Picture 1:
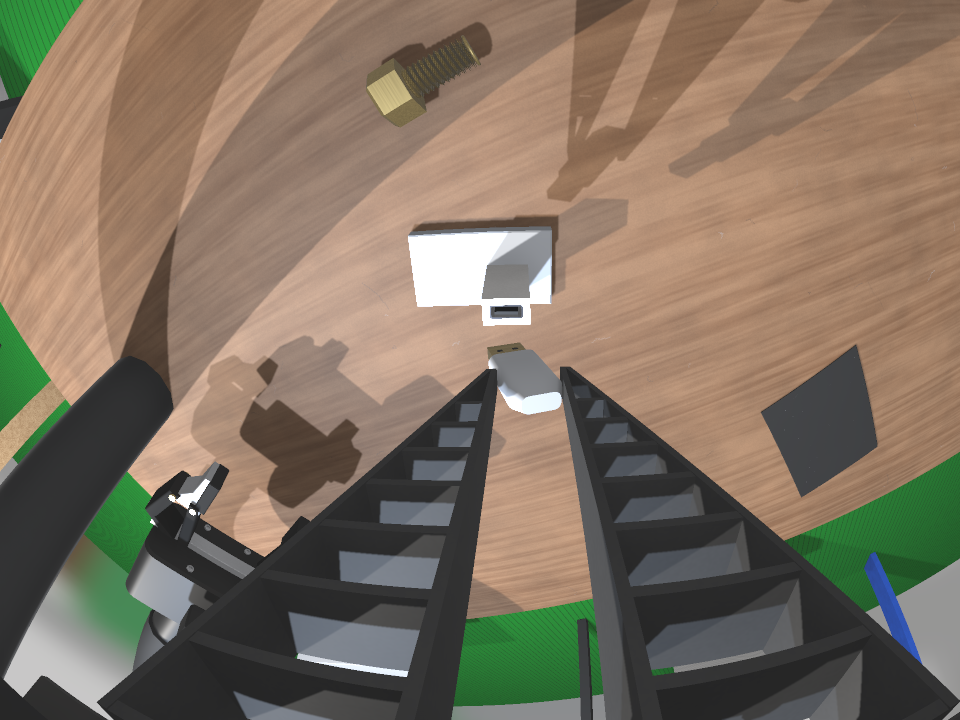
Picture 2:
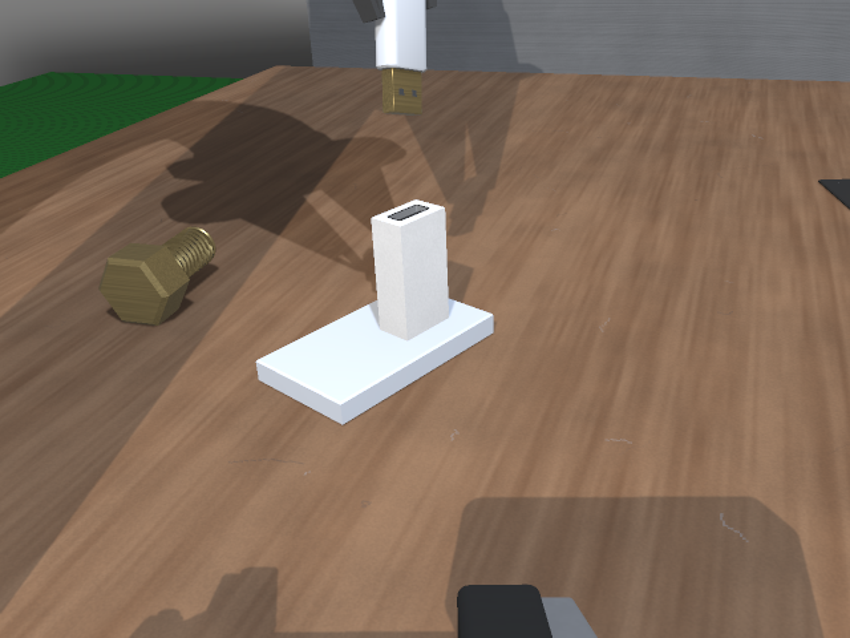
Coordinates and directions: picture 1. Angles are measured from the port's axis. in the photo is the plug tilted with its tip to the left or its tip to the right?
left
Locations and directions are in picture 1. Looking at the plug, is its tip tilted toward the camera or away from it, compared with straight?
away
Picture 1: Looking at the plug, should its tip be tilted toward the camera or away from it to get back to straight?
toward
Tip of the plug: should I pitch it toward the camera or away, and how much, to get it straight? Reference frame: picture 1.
Toward, 14°
